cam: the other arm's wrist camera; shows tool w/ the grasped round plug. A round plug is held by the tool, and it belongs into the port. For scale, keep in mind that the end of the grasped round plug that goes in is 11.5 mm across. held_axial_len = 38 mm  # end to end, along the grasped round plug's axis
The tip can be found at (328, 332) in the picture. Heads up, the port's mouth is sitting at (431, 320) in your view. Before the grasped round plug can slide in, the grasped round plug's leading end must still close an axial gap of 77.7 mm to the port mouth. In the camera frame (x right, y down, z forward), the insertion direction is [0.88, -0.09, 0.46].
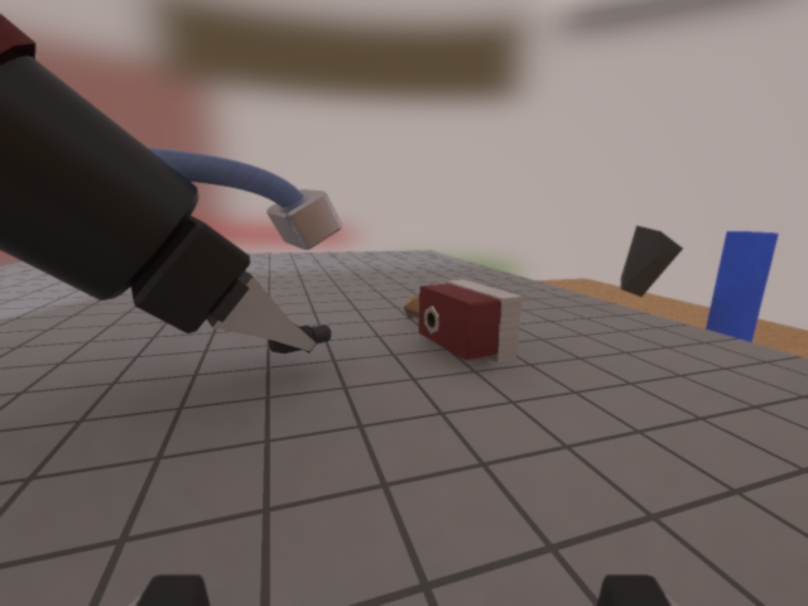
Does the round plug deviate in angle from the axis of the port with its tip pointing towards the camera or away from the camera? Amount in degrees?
away, 9 degrees

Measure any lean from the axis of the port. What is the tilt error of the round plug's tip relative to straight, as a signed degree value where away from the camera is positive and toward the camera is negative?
+9°

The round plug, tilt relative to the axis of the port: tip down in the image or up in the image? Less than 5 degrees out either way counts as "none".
none

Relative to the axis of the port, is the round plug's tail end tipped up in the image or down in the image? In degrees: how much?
down, 3 degrees

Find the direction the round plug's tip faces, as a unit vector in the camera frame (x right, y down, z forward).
[0.79, -0.13, 0.60]

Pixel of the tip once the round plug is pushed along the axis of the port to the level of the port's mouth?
(429, 319)
